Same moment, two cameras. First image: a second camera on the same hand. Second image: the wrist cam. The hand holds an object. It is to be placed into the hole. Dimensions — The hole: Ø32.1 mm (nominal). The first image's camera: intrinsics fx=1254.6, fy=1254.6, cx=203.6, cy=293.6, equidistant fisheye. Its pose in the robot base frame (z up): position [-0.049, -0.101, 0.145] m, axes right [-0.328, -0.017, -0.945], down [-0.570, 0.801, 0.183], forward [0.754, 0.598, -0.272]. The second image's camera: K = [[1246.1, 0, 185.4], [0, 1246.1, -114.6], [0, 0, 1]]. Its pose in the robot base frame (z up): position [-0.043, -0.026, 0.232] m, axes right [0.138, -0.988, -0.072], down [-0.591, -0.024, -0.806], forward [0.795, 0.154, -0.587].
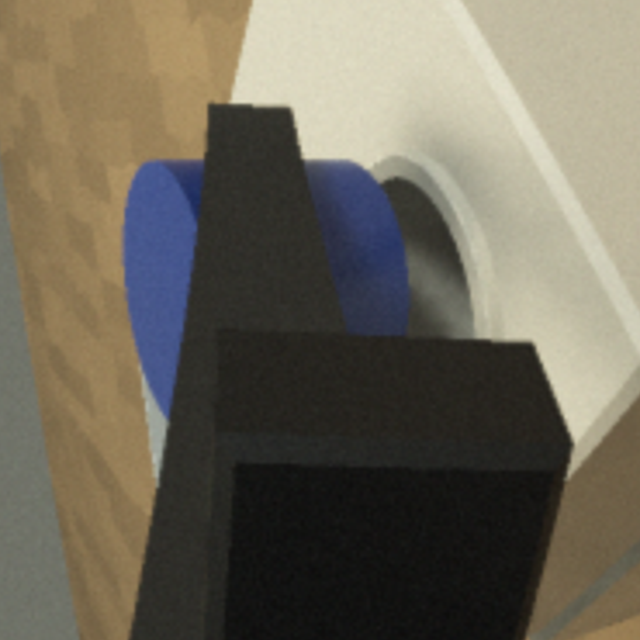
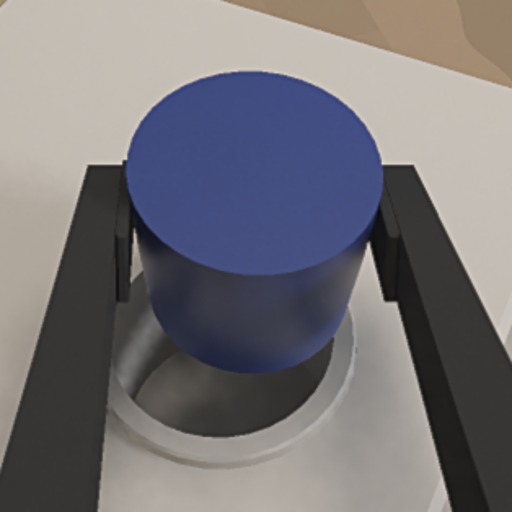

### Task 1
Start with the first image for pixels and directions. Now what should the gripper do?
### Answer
Tilt the object's back end 2° down in the image and 4° farther from the camera, pivoting on its leading end. Shift the object 5 mm down in the image. Then guide it straight in.
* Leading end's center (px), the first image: (353, 270)
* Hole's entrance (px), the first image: (412, 300)
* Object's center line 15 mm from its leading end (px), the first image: (245, 286)
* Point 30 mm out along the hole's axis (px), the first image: (192, 345)
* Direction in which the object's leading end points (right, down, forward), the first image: [0.93, -0.14, 0.34]
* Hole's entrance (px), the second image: (221, 331)
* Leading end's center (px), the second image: (248, 281)
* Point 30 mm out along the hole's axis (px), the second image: (208, 192)
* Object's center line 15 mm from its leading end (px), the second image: (251, 215)
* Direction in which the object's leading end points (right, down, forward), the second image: [0.00, 0.79, 0.62]
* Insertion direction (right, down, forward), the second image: [0.07, 0.81, 0.59]
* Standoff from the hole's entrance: 7 mm
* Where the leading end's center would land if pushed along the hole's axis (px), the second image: (250, 312)
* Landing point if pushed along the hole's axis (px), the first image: (404, 260)

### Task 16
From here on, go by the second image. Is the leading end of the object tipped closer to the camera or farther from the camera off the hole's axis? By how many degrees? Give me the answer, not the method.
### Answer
2° farther
